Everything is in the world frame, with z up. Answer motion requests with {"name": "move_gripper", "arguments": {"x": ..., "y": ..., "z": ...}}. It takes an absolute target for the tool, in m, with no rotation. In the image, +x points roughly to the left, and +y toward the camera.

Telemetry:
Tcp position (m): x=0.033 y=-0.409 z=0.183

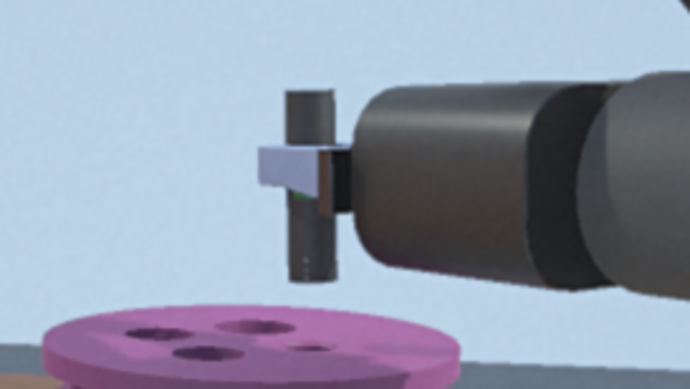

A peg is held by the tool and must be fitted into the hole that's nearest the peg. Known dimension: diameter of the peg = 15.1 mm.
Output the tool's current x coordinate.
0.033
